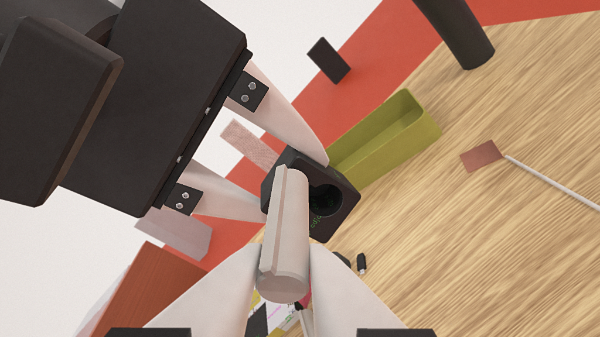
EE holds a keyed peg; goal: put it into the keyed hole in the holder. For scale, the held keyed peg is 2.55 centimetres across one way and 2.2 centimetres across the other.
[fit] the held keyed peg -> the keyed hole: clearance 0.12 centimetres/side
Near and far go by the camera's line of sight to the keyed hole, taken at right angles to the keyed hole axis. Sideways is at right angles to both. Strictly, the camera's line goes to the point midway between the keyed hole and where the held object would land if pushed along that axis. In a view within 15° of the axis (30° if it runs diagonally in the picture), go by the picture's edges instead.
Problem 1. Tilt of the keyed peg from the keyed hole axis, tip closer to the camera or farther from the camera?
closer

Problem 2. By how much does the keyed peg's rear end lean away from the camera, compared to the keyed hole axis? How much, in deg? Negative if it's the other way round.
+11

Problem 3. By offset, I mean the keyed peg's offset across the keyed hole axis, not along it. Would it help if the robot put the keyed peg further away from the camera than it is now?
Yes

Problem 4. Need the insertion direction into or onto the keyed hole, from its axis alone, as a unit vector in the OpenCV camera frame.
[-0.15, -0.32, 0.94]

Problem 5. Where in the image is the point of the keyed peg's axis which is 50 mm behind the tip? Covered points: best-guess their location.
(285, 244)

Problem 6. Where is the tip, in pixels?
(290, 182)

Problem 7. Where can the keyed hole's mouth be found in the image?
(325, 200)

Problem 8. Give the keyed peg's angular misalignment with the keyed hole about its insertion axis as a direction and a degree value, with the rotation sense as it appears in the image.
clockwise 31 deg

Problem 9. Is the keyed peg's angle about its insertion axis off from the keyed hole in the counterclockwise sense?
No.

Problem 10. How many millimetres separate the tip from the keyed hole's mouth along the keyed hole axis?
5.4 mm

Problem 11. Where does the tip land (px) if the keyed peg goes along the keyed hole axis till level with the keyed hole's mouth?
(290, 179)

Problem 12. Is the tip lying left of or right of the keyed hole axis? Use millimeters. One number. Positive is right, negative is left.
-15.8

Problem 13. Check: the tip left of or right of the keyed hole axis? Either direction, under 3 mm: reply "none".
left
